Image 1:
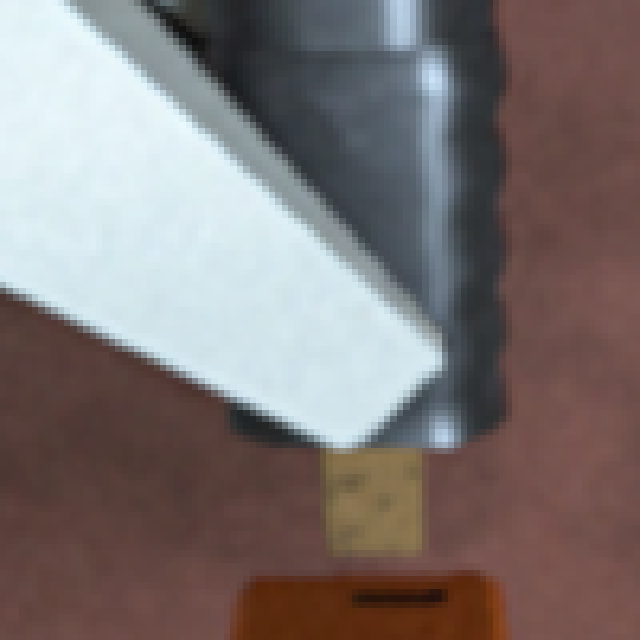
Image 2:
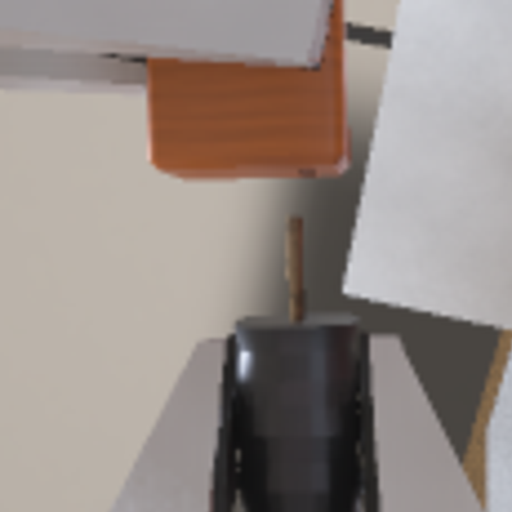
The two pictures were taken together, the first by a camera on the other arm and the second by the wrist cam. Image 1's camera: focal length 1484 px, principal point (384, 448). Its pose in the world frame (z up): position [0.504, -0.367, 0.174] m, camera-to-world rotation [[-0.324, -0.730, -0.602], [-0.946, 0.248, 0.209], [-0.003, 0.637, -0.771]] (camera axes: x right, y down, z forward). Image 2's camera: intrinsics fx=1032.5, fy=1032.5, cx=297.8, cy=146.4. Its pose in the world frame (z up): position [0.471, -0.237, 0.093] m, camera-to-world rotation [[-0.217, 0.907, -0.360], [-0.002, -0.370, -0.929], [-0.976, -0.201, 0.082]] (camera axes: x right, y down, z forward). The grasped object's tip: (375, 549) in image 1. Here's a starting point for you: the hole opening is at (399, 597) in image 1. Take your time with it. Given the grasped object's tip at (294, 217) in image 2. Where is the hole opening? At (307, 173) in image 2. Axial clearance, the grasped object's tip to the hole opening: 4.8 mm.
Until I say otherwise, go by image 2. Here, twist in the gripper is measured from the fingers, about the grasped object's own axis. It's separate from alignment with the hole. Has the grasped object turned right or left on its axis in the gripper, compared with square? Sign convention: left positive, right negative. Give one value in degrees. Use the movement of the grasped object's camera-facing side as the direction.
0.0
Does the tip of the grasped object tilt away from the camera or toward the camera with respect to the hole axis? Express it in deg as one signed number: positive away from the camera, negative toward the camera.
0.0
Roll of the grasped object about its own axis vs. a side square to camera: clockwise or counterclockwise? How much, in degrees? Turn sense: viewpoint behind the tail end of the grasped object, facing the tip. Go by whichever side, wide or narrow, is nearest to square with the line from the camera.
Hard to tell from this view: probably between 22.0° clockwise and 11.0° counterclockwise. I'd look again from closer, or from another side.
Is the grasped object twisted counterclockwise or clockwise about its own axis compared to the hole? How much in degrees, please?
Clockwise, 2.2°
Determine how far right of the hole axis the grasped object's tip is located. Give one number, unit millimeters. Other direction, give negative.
-1.5
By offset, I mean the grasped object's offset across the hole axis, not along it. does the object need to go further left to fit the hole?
no
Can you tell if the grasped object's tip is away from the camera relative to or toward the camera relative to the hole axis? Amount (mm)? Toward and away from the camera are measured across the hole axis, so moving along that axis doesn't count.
Toward, 1.4 mm
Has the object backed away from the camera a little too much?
No
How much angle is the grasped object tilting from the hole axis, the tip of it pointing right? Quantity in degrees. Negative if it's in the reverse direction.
0.0
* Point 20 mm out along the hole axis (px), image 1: (389, 331)
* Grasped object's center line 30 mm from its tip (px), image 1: (355, 107)
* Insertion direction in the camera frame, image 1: [0.04, 0.90, 0.44]
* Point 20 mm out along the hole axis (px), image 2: (312, 359)
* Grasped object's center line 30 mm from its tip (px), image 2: (301, 504)
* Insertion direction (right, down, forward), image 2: [-0.02, -1.00, 0.09]
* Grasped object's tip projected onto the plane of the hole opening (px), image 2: (293, 172)
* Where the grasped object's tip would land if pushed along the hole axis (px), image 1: (377, 609)
